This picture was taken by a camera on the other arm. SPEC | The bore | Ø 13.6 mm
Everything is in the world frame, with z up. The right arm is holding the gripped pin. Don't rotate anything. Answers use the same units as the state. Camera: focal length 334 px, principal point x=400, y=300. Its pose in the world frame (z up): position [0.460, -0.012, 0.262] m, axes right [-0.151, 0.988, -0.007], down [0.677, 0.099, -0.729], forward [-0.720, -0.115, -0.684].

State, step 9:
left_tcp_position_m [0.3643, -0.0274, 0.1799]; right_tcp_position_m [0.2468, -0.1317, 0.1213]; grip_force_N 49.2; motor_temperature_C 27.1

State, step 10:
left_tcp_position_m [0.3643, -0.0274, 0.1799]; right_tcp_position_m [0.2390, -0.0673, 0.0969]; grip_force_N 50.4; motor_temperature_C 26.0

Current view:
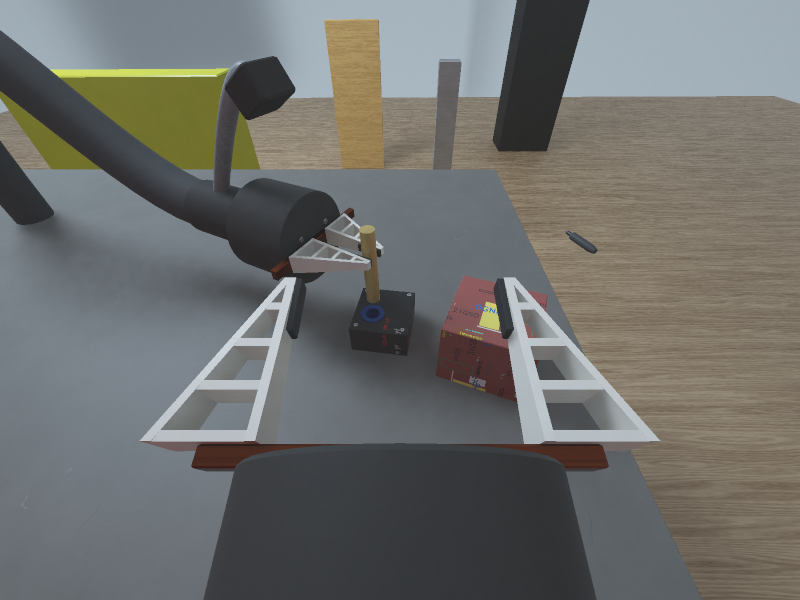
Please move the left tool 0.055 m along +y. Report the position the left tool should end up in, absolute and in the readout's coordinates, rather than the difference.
[0.3643, 0.0276, 0.1799]
